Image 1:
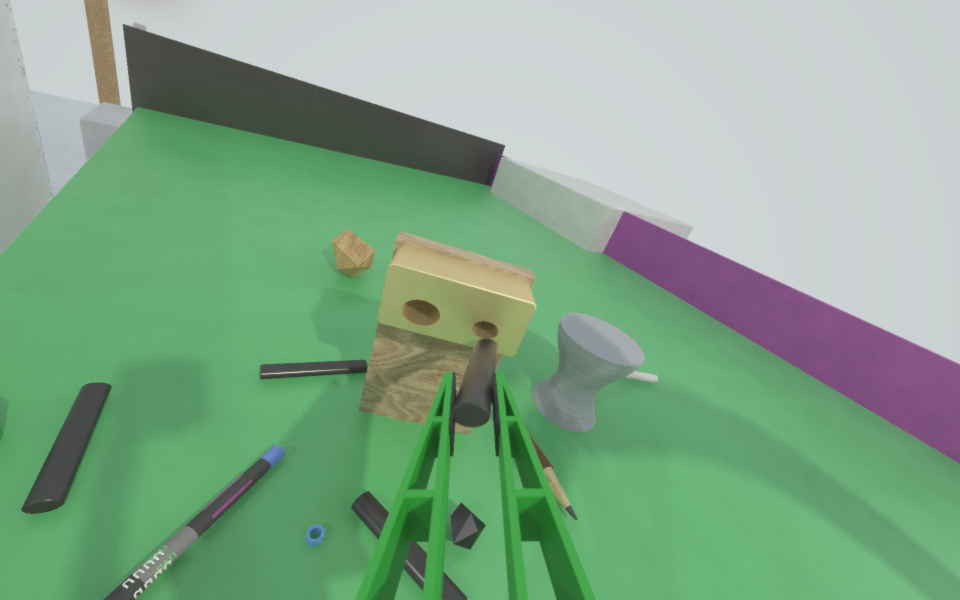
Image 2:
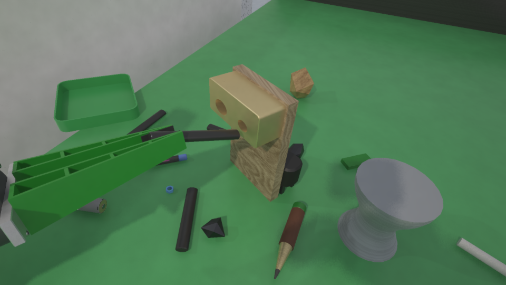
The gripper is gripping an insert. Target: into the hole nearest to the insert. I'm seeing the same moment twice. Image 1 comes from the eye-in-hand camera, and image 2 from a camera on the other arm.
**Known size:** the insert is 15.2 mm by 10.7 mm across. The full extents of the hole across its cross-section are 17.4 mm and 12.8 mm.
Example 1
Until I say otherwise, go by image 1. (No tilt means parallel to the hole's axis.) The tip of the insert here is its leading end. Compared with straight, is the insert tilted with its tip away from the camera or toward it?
It's tilted with its tip away from the camera.
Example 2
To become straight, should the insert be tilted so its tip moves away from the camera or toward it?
It should be tilted so its tip moves toward the camera.
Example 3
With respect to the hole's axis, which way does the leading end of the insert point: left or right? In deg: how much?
Right, 5°
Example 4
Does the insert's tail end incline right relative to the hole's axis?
No
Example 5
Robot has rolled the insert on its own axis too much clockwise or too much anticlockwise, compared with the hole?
anticlockwise
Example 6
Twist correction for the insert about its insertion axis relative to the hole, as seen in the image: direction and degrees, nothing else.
clockwise 18°
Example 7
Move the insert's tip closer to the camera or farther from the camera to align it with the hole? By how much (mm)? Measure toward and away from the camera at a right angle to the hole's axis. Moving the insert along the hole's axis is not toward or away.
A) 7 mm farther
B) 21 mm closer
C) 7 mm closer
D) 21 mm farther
C
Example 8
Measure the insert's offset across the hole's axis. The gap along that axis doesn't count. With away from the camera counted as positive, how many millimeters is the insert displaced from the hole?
7 mm
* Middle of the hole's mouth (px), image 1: (485, 330)
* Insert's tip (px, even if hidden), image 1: (486, 346)
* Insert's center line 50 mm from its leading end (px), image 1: (479, 376)
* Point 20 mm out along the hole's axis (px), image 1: (486, 347)
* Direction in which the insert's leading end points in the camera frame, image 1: [0.10, -0.18, 0.98]
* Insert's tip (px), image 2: (236, 134)
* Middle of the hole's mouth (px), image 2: (242, 125)
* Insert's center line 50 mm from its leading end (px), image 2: (192, 136)
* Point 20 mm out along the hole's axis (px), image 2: (227, 132)
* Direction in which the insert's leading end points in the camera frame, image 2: [0.84, -0.05, 0.53]
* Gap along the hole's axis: 9 mm
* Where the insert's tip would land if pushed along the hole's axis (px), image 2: (243, 131)
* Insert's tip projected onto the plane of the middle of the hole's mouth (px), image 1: (486, 338)
